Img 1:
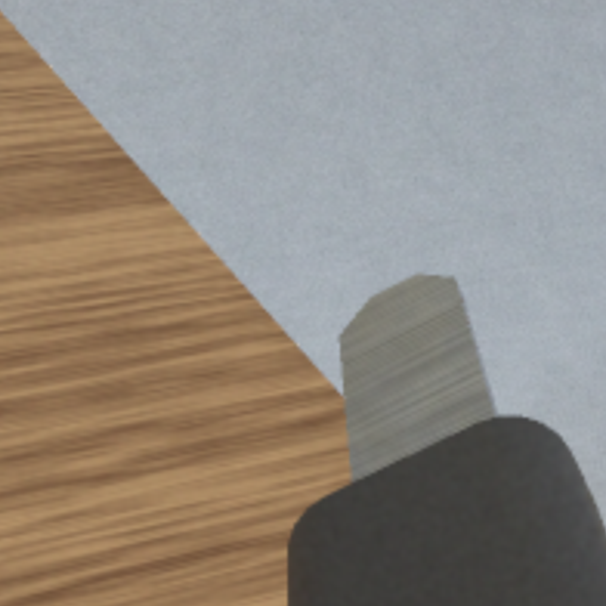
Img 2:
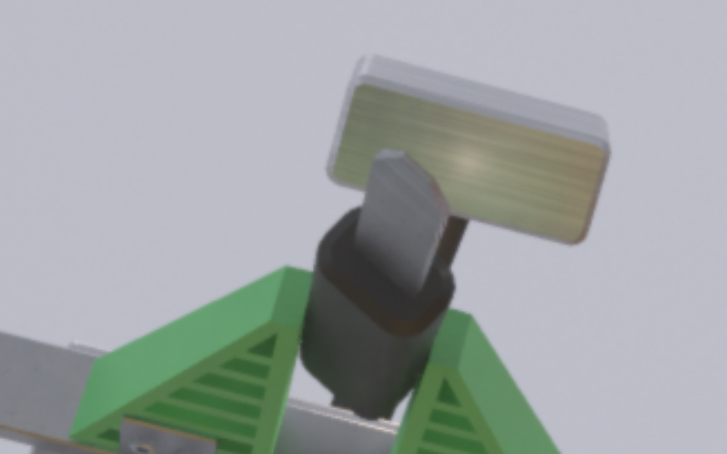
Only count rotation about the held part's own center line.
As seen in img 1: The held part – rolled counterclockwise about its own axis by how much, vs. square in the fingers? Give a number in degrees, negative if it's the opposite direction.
27

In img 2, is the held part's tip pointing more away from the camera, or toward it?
toward

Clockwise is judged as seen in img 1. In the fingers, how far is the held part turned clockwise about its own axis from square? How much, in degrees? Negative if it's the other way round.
-27

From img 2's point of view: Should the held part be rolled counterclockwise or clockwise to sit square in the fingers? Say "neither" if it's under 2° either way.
counterclockwise

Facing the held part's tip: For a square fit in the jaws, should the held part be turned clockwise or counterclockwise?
counterclockwise
